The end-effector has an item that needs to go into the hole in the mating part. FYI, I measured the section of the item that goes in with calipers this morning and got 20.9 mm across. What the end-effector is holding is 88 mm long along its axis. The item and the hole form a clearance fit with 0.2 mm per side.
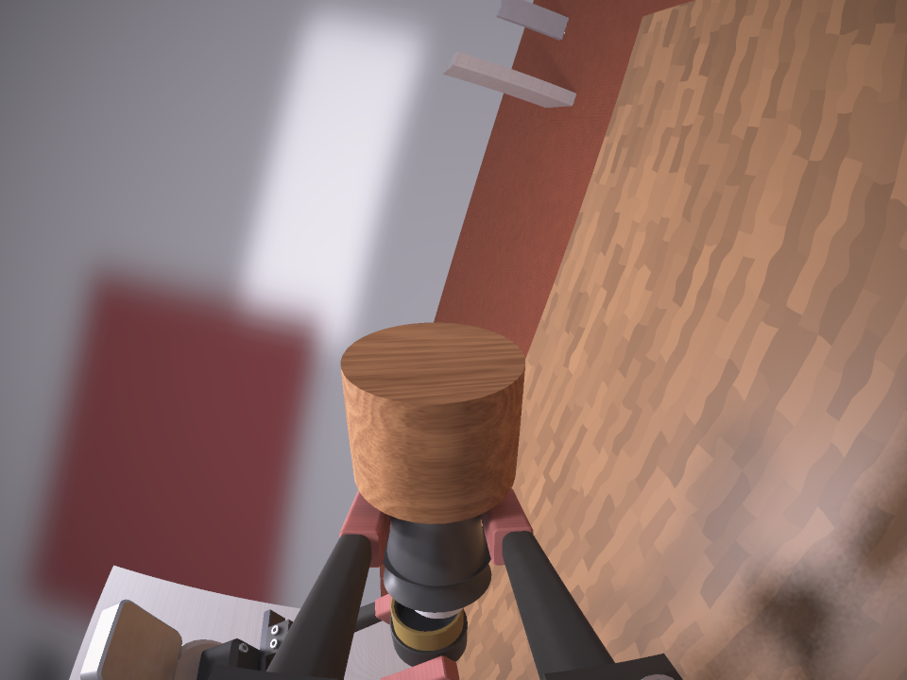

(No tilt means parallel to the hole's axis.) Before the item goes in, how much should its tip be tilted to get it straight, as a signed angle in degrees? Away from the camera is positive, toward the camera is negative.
+2°

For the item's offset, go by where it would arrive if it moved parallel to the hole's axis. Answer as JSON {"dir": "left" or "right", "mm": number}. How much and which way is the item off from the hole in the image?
{"dir": "right", "mm": 4}

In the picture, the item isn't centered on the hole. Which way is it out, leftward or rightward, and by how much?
Rightward, 4 mm

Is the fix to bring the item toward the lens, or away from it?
Away from the lens, 4 mm.

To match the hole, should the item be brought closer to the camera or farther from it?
Farther
